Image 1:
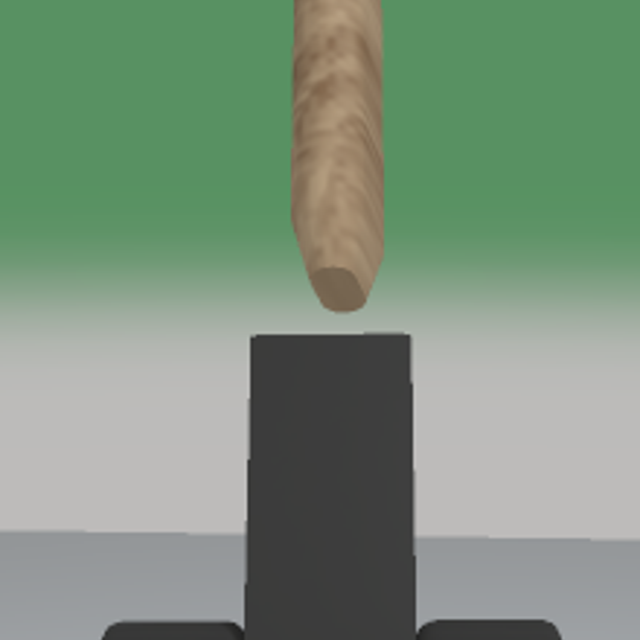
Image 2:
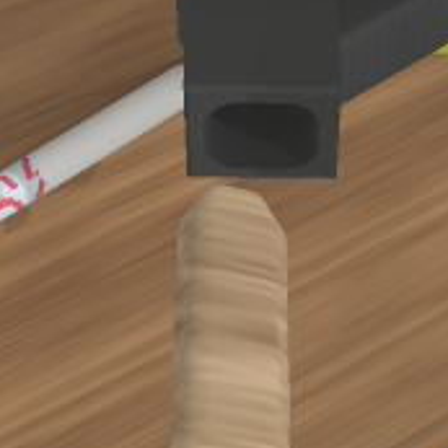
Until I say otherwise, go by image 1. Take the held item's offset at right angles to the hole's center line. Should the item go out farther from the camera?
No
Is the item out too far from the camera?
Yes
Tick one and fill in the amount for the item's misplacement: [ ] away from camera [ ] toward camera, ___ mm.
Away from camera, 2 mm
